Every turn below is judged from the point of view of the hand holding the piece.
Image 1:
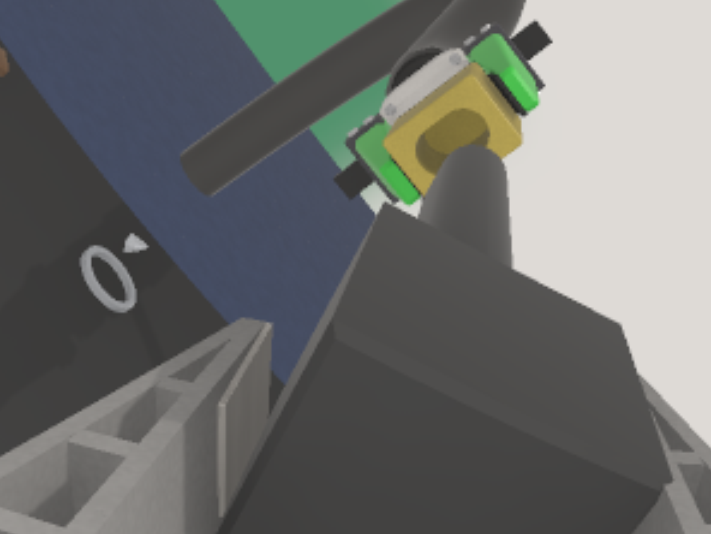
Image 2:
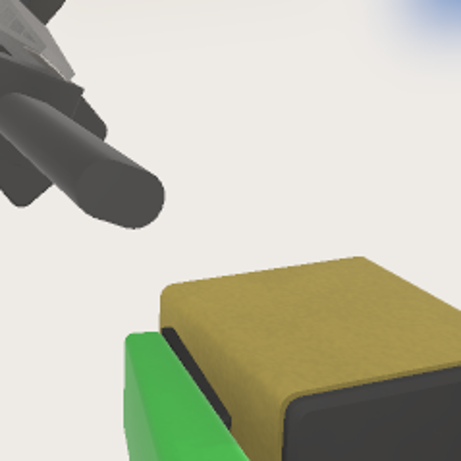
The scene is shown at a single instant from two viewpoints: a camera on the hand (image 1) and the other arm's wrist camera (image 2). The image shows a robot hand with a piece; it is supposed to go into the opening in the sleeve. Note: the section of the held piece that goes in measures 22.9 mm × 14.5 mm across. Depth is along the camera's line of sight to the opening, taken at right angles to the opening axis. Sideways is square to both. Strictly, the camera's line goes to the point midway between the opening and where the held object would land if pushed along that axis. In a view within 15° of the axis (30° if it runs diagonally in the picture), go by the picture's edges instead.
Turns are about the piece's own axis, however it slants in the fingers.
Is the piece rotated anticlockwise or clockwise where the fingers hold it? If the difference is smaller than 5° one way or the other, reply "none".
Clockwise
